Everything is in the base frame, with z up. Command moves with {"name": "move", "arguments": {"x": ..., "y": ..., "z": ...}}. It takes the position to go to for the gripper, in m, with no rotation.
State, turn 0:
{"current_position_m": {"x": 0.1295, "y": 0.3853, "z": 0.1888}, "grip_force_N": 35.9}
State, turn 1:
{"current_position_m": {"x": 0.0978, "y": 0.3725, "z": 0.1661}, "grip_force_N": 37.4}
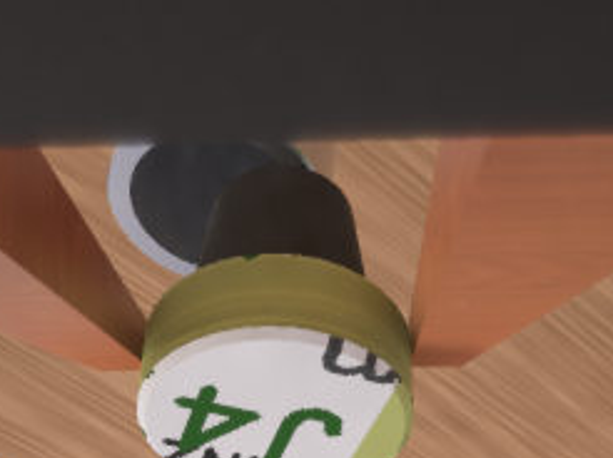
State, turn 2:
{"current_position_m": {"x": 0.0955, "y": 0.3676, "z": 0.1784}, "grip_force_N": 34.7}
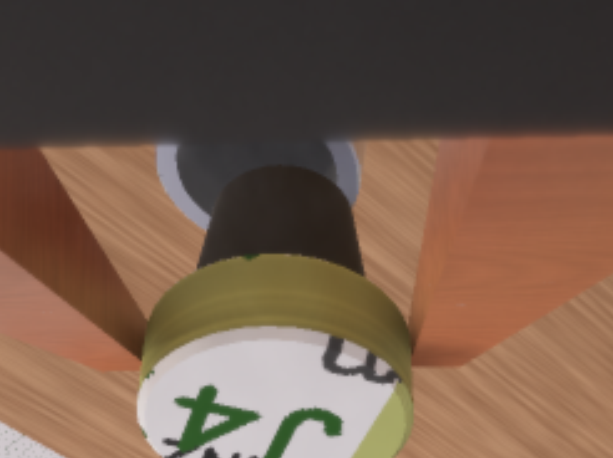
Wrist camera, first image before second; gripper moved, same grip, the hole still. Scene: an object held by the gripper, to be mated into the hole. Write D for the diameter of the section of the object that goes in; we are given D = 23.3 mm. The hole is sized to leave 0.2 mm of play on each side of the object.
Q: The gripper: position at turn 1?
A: {"x": 0.0978, "y": 0.3725, "z": 0.1661}

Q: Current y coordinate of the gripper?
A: 0.3676
